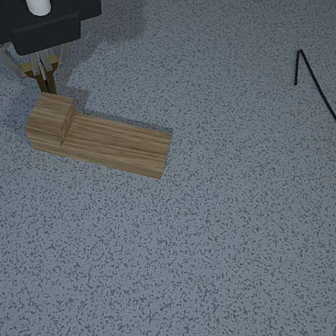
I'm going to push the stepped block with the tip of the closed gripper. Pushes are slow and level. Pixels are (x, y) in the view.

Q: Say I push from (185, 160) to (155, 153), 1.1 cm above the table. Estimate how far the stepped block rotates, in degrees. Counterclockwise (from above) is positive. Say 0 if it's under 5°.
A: 0
